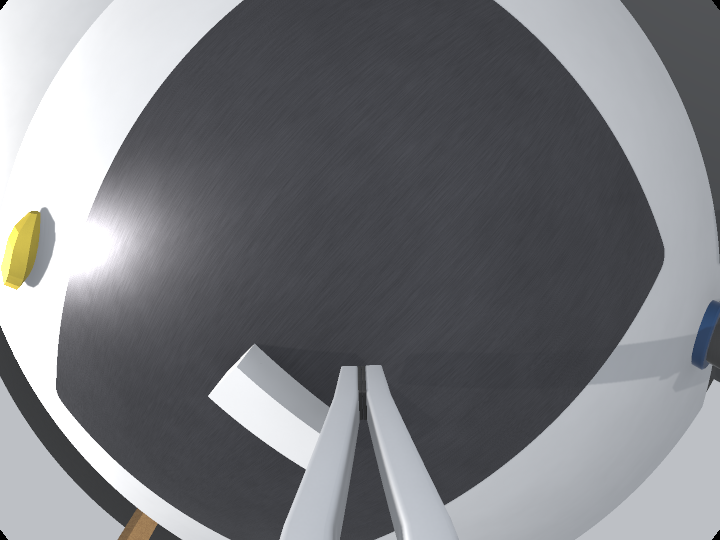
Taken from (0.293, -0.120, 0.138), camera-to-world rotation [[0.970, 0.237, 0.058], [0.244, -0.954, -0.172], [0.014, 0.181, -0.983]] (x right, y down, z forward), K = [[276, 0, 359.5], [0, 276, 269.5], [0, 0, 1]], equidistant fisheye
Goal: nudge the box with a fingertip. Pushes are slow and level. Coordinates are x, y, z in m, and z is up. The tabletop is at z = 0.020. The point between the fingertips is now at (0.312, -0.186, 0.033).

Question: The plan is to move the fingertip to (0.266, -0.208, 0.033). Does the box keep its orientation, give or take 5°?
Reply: No

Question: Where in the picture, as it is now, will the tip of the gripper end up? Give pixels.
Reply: (257, 393)

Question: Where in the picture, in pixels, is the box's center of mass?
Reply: (280, 411)

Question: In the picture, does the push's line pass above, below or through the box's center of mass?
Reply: Above it

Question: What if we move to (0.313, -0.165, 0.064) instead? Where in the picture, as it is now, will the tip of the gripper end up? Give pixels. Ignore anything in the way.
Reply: (383, 381)

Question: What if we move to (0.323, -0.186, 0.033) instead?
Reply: (386, 384)

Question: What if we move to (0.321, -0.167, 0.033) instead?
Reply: (393, 347)

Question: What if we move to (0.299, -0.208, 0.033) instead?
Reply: (325, 411)
